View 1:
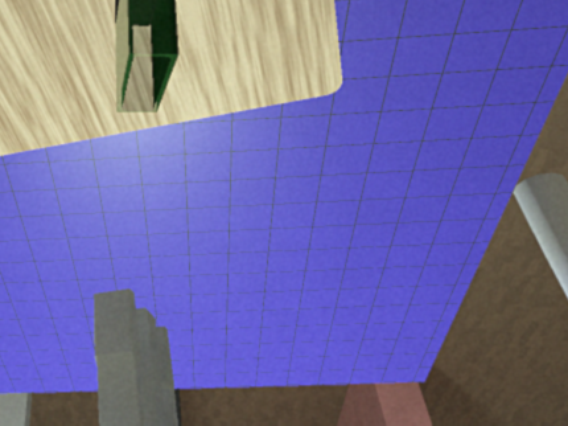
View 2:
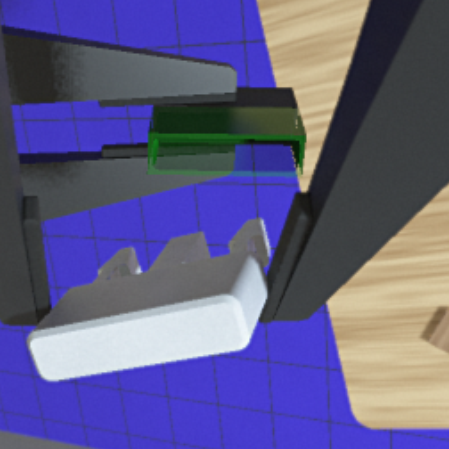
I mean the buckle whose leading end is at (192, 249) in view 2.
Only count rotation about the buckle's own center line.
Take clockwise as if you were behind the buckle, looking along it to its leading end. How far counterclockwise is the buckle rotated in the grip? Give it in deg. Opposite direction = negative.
18
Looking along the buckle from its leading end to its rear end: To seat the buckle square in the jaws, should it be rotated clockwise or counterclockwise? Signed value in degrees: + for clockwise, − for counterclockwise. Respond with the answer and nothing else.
-18
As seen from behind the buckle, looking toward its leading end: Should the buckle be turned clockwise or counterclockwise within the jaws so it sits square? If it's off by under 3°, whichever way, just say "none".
Clockwise
